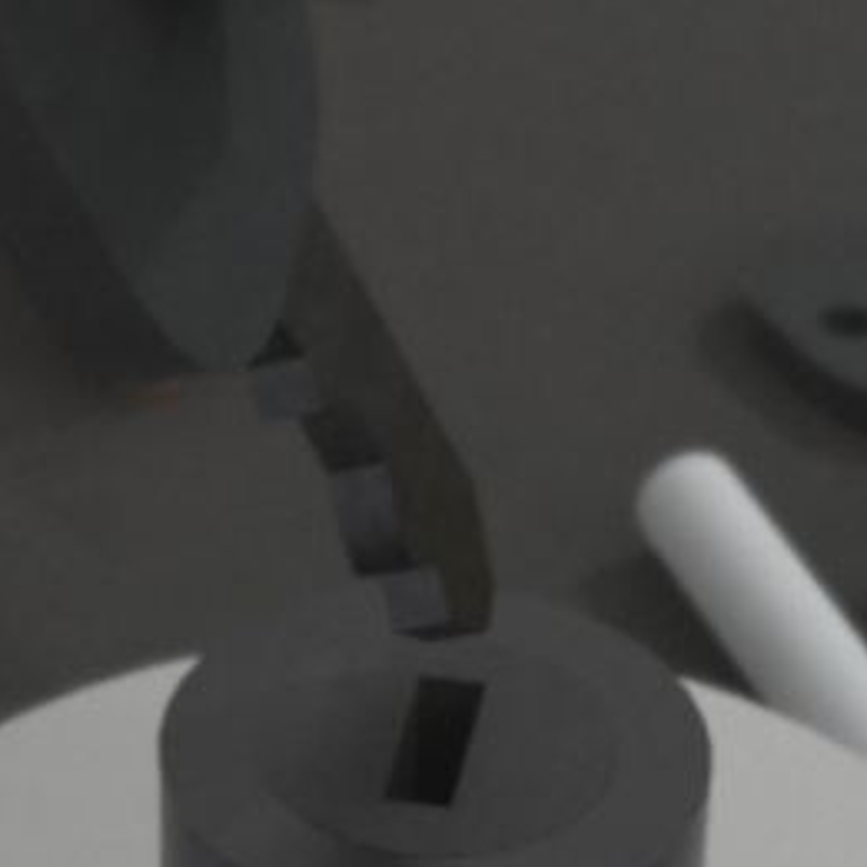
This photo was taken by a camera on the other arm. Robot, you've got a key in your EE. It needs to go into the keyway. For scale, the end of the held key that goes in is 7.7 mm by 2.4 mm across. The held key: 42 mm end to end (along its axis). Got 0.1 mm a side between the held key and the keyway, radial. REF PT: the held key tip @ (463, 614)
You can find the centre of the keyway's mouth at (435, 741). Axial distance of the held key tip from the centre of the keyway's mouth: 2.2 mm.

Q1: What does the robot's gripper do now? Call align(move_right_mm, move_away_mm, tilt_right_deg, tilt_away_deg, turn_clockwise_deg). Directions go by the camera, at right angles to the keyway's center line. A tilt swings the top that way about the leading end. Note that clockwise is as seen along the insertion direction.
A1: align(-0.9, -5.1, 24, 11, 0)
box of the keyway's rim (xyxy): [380, 675, 486, 810]
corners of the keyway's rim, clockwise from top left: (420, 675), (486, 684), (451, 810), (380, 800)
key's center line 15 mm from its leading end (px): (304, 337)
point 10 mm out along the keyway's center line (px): (442, 514)
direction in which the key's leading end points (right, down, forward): [0.40, 0.75, 0.53]
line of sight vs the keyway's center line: 53.6 deg
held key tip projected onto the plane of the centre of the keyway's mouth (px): (461, 662)
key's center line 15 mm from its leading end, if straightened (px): (475, 272)
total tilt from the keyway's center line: 26.0 deg
